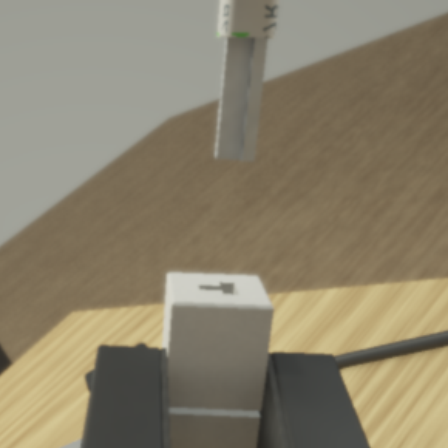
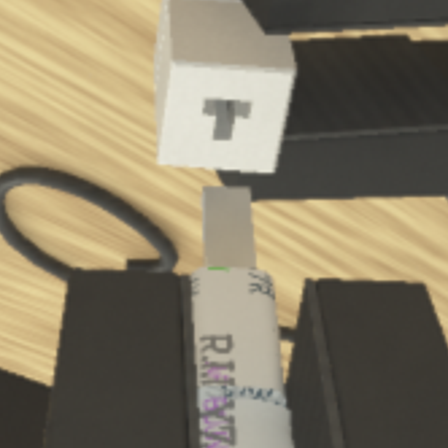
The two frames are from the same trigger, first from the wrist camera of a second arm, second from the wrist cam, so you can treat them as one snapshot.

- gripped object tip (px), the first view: (233, 158)
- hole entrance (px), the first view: (217, 288)
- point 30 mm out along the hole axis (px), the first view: (239, 65)
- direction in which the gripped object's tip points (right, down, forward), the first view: [-0.03, 0.92, 0.40]
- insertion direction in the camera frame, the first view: [-0.02, 0.91, 0.42]
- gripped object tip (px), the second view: (223, 205)
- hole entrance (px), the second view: (224, 120)
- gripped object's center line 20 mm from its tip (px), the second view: (231, 327)
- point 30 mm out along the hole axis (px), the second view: (243, 280)
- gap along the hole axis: 18.1 mm
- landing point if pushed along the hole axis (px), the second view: (214, 115)
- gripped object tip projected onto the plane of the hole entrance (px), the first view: (220, 285)
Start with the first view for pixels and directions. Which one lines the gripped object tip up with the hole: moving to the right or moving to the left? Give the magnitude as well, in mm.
0.4 mm left
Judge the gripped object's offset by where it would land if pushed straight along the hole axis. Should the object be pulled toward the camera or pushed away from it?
pulled
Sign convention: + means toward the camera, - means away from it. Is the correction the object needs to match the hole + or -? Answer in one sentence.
The correction is +.
